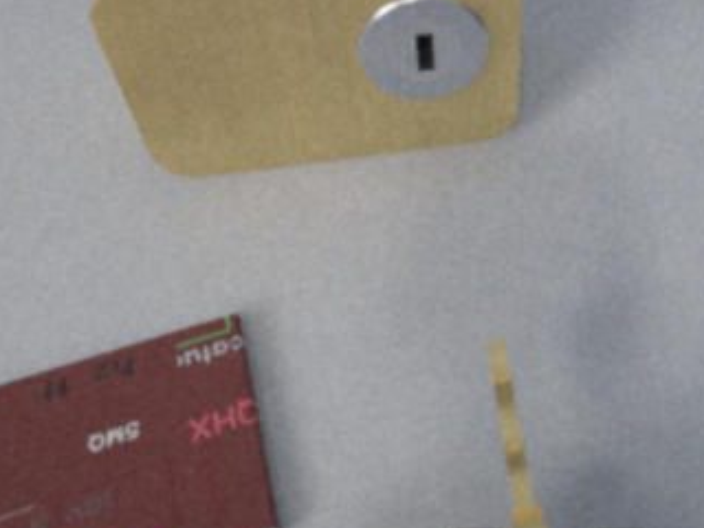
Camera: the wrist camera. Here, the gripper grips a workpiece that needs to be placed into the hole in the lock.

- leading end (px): [495, 343]
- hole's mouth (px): [425, 52]
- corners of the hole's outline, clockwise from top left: [414, 34], [432, 33], [435, 69], [418, 71]
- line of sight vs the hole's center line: 38°
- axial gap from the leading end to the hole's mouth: 59.0 mm
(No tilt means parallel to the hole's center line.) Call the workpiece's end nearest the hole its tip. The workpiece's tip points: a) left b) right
b
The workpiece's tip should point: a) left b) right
a
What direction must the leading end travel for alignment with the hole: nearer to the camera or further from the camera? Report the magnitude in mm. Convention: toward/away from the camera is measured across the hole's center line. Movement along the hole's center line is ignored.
nearer, 11.1 mm
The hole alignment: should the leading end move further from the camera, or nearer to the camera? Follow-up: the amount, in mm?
nearer, 11.1 mm
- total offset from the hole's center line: 11.2 mm
